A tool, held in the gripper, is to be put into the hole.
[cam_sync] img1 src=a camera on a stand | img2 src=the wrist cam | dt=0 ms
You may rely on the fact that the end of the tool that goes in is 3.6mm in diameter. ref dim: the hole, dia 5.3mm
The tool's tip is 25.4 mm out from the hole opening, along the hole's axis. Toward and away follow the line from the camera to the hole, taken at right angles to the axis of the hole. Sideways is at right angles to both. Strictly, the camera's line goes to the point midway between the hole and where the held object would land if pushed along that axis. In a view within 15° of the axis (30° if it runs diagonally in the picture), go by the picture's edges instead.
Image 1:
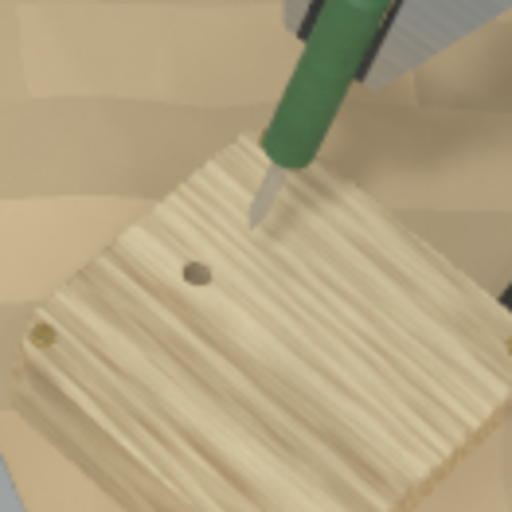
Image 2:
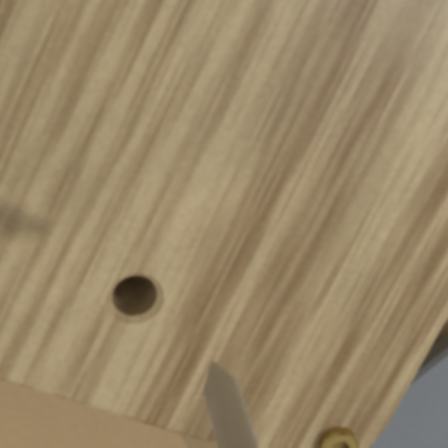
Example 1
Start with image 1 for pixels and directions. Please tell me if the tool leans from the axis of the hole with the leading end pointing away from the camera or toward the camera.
toward
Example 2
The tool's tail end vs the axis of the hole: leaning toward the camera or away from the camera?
away
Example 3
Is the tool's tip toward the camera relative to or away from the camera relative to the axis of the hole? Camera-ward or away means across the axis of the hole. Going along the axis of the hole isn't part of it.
toward
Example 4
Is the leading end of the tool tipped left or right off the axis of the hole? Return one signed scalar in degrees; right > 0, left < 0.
-2
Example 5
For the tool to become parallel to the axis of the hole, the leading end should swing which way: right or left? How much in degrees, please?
right, 2°
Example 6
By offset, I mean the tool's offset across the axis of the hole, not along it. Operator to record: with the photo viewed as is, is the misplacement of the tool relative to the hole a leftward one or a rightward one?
Rightward
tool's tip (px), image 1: (250, 228)
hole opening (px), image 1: (197, 272)
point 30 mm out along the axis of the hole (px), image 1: (231, 185)
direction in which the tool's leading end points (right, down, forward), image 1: [-0.12, 0.50, 0.86]
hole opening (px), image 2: (135, 298)
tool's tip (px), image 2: (213, 363)
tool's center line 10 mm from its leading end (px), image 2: (228, 415)
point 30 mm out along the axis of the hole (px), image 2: (177, 443)
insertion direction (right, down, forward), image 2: [-0.17, -0.35, 0.92]
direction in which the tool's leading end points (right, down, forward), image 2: [-0.13, -0.32, 0.94]
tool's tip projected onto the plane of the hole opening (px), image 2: (172, 250)
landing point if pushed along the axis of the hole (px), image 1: (220, 301)
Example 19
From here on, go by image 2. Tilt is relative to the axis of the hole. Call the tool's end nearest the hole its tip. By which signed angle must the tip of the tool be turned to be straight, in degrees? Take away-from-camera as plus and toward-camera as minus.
-3°
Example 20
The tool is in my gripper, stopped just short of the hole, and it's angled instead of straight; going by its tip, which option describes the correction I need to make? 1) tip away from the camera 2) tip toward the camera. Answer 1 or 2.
2
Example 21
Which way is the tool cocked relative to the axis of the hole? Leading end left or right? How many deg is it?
right, 2°
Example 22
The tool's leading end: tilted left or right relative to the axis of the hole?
right
